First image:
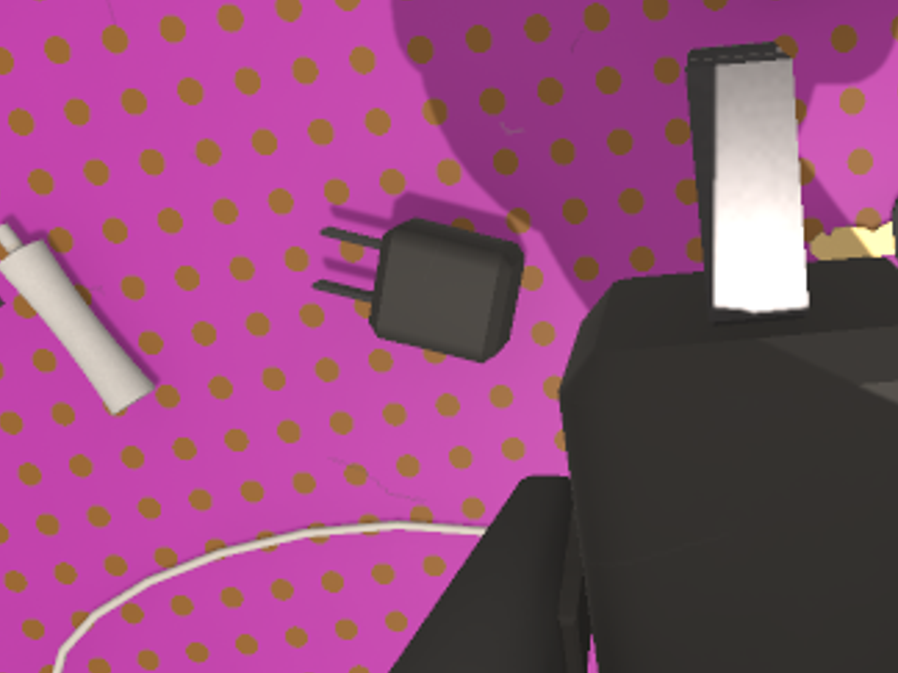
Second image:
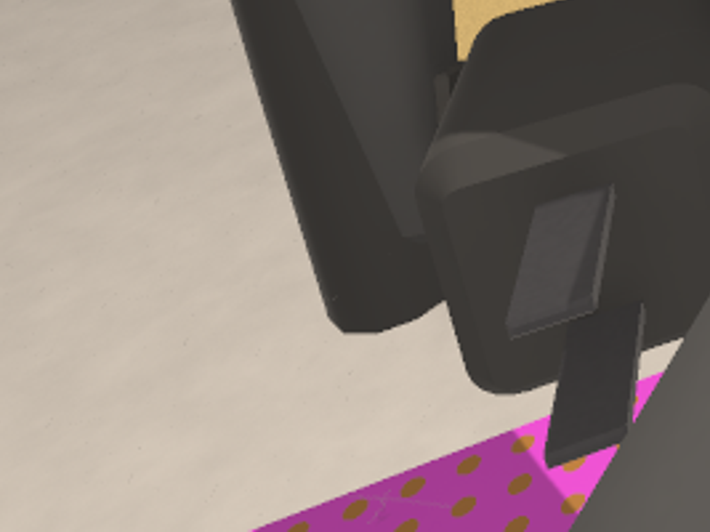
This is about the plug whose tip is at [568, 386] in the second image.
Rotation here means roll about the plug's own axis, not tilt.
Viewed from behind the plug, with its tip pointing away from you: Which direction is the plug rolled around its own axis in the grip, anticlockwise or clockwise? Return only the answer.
Clockwise
